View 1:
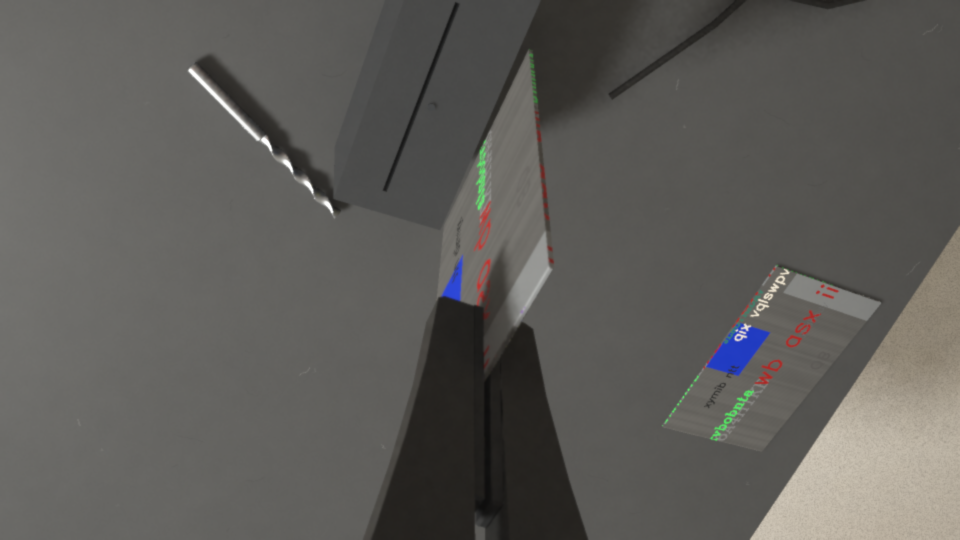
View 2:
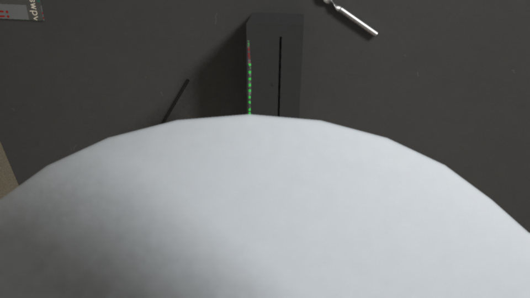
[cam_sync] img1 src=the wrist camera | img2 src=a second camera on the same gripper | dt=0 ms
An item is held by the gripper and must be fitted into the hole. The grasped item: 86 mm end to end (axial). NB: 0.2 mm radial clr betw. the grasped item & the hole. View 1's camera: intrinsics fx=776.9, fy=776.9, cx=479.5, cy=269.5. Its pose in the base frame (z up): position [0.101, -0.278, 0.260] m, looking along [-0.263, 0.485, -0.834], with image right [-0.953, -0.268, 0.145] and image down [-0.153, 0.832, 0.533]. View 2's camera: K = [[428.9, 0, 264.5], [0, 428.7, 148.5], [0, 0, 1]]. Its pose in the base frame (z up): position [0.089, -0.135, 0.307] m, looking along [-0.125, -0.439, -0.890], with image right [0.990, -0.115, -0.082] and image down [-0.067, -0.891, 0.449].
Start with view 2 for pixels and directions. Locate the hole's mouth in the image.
[279, 83]

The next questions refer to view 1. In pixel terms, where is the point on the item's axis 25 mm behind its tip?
[483, 195]

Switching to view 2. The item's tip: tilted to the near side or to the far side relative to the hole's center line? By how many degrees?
9 degrees to the far side

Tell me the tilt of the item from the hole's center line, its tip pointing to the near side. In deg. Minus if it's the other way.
-9

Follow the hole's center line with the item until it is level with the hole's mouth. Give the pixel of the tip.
[251, 82]

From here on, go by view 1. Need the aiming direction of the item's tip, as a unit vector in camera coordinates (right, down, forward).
[0.02, -0.60, 0.80]

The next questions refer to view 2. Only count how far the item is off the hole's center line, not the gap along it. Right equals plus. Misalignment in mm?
-16.3 mm

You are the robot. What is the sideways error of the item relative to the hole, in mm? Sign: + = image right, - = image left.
-16.3 mm

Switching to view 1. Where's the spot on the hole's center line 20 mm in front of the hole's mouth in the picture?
[425, 132]

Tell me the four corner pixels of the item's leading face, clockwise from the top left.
[526, 54], [529, 55], [448, 222], [445, 221]

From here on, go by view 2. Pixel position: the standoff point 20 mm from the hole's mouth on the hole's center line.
[277, 94]

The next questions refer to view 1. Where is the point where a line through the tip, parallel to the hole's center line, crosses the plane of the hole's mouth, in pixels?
[476, 123]

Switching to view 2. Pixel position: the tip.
[248, 89]

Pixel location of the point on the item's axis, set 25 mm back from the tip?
[248, 99]

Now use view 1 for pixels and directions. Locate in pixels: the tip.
[484, 144]

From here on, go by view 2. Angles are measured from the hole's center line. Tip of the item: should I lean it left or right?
Right.

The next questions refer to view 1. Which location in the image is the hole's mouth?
[418, 102]

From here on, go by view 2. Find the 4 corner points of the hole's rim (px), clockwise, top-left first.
[279, 38], [281, 38], [279, 124], [277, 124]

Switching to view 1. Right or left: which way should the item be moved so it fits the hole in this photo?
left

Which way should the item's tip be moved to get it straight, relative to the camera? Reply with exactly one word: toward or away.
away

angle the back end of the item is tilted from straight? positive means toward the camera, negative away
-2°
